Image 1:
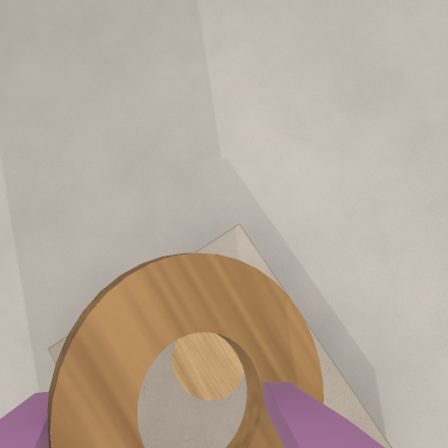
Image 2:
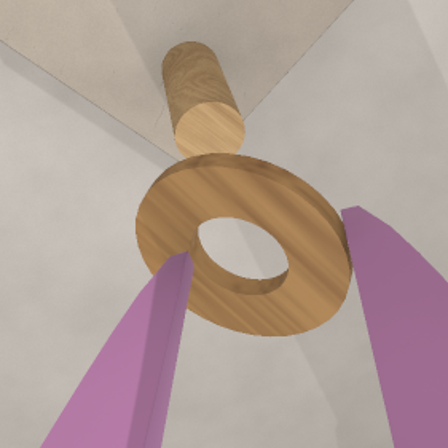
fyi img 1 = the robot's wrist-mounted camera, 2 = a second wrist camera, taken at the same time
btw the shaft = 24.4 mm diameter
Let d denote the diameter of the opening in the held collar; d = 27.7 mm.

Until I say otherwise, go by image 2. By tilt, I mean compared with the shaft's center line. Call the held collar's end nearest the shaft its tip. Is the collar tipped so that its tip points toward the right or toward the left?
Its tip points toward the right.

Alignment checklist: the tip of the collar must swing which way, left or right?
left

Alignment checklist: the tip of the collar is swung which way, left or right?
right

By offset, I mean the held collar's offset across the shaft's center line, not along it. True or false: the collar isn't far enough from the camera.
False

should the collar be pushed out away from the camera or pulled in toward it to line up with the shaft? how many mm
pulled in toward the camera, 6 mm

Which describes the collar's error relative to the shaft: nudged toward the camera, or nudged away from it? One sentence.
It's nudged away from the camera.
